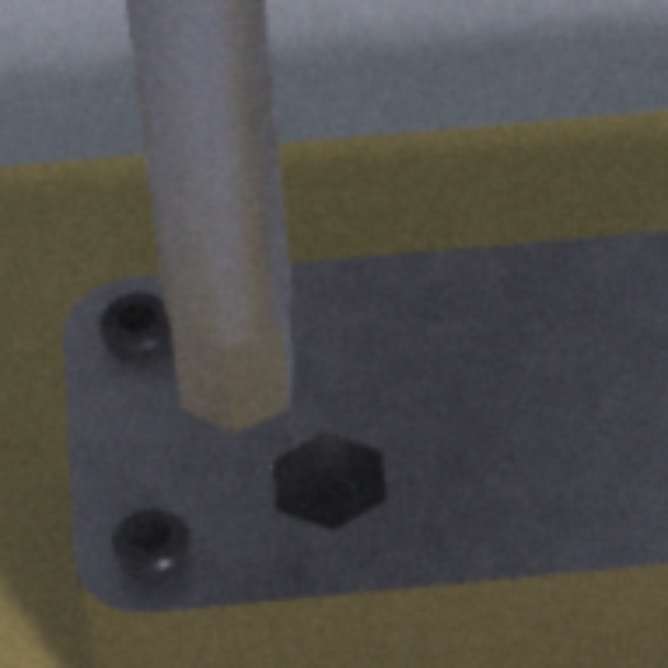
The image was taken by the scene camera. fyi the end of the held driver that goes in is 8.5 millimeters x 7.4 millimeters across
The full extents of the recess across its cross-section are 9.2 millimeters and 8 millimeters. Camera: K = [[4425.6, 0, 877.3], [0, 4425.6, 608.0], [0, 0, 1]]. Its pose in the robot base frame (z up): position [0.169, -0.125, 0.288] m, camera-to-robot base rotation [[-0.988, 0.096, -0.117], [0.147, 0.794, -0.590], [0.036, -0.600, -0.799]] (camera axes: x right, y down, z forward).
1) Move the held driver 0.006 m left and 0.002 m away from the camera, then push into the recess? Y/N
No. That move goes the wrong way. Turn the held driver 7 degrees counterclockwise, as seen from its tail end. Shift the held driver 0.006 m right and 0.002 m away from the camera. Then guide it straight in.
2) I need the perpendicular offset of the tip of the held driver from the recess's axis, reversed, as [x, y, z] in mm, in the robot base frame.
[-5.6, -1.8, 0.0]
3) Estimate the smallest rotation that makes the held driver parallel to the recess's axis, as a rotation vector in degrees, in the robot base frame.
[1, 1, 0]
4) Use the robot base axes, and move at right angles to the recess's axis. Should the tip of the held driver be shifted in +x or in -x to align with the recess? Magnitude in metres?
-x, 0.006 m
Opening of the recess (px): (329, 480)
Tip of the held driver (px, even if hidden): (237, 388)
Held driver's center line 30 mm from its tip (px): (205, 93)
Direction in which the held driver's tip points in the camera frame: [-0.05, 0.58, 0.81]
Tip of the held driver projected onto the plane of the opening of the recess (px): (252, 508)
